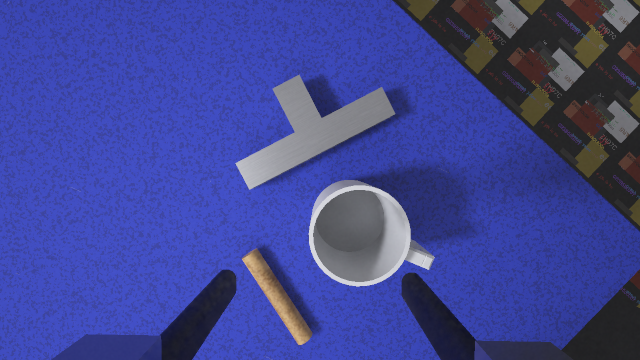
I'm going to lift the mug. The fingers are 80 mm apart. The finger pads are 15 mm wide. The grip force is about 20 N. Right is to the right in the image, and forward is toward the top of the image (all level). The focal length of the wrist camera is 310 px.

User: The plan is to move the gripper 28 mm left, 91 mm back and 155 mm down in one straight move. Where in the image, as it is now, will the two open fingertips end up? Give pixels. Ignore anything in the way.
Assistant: [252, 313] and [331, 314]

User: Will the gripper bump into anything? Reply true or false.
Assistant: false
